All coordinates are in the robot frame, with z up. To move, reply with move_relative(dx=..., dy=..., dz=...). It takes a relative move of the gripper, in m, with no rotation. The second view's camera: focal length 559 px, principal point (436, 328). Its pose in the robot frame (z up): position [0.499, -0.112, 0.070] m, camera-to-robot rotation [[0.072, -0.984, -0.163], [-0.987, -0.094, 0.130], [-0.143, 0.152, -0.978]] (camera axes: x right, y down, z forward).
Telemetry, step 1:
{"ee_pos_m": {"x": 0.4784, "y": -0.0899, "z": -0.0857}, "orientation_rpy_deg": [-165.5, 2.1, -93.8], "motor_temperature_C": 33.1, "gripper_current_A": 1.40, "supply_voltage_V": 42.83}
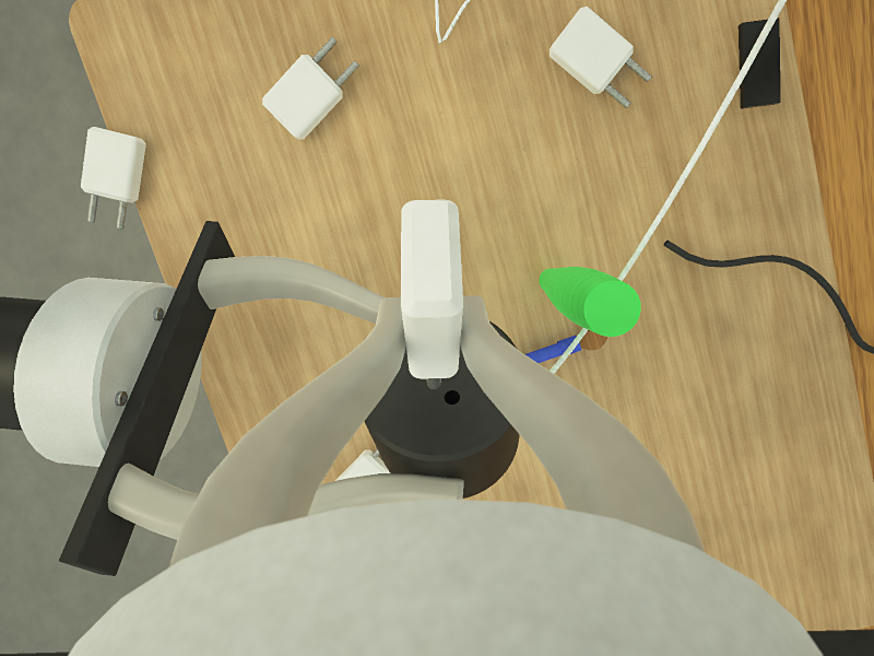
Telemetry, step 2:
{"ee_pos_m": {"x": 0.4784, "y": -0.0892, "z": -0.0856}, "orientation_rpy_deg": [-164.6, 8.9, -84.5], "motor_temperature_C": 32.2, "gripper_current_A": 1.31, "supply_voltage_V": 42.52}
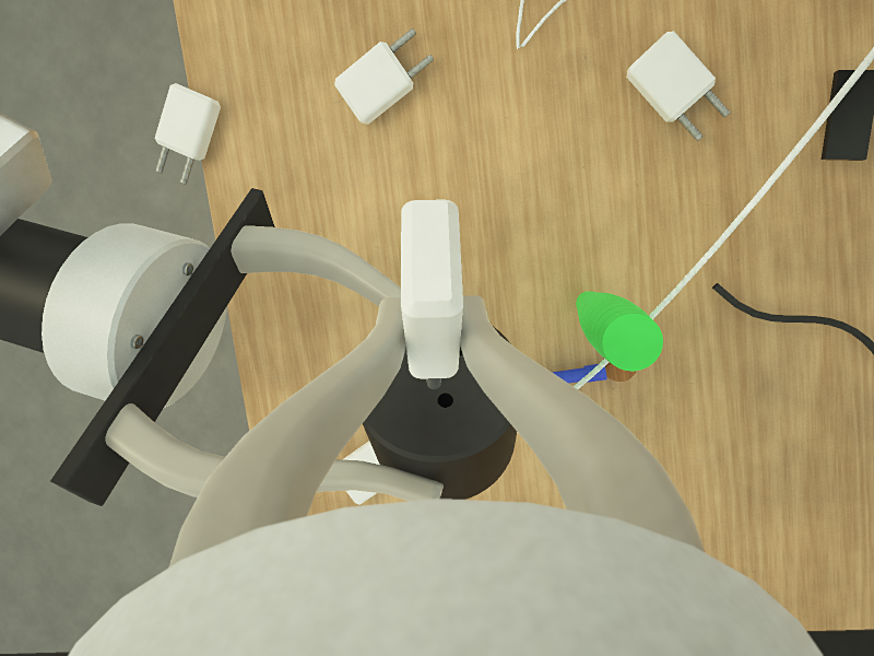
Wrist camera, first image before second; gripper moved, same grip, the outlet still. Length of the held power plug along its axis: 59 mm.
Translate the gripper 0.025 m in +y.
move_relative(dx=0.0000, dy=0.0250, dz=0.0000)
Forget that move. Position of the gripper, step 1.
{"x": 0.4784, "y": -0.0899, "z": -0.0857}
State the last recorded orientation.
[-164.6, 8.9, -84.5]
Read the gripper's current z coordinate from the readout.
-0.0856
